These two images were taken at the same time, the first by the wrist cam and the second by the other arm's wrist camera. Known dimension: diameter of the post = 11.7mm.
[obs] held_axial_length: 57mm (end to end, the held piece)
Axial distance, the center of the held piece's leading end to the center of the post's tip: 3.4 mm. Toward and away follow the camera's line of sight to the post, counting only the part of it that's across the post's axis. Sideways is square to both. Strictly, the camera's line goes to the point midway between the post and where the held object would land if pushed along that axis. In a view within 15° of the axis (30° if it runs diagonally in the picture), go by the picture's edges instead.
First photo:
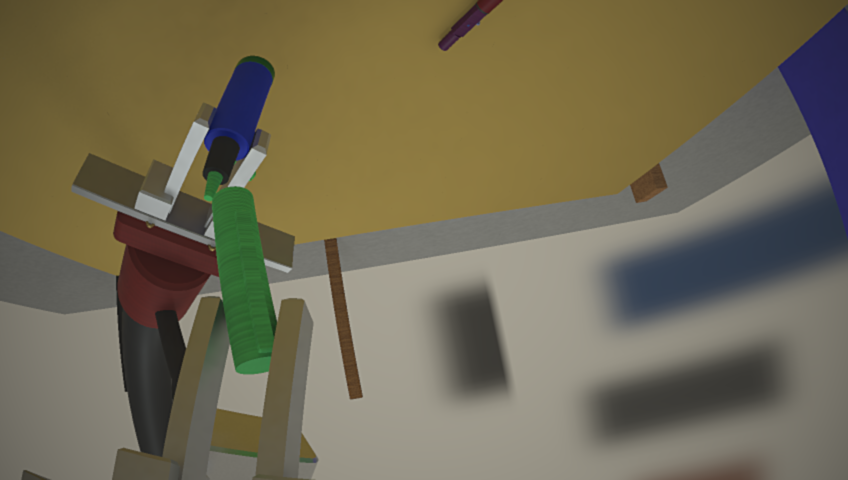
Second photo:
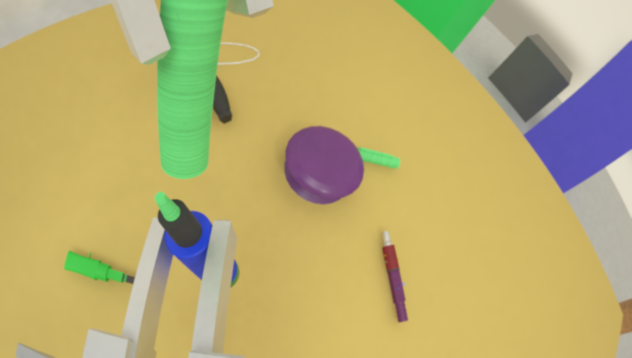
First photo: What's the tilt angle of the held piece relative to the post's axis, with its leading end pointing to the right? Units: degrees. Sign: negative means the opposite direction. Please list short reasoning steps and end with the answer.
Leading end at [232, 200]
50 mm back along its center line: [255, 341]
If it were straight, that would be at [201, 346]
The difference has a component of 50.7 px to the right
At about 3.5 px/mm, that's 50.7 / 3.5 = 14.5 mm
Its tail end leans asin(14.5 / 50) = 17° that way, so its leading end points to the left
So: -17

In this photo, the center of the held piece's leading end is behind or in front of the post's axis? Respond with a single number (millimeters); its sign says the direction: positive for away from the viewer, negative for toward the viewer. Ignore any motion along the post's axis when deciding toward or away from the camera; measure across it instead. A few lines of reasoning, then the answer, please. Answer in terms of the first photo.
The first photo: leading end at [232, 200], post at [208, 198]
The second photo: leading end at [184, 162], post at [159, 196]
Let g be the gap along the axis, d the offset away from the first photo's camera, and s the offset to the right in the first photo
s ≈ 8.4 mm
In the first photo it looks -2.0 mm out along the axis: 0.85 g + 0.53 d - 0.02 s = -2.0
In the second photo it looks 3.6 mm out along the axis: 0.65 g - 0.6 d - 0.46 s = 3.6
Solving: g = 3.3 mm, d = -8.8 mm
So: -8.8
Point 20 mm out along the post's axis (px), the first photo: [194, 248]
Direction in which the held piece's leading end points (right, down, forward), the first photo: [-0.35, -0.82, 0.45]
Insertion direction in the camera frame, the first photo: [-0.03, -0.86, 0.51]
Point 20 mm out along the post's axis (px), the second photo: [129, 153]
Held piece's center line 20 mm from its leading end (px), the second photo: [185, 104]
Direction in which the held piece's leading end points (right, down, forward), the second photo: [-0.28, 0.70, 0.66]
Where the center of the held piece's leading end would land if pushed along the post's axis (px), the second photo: [187, 168]
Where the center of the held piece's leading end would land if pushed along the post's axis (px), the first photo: [234, 191]
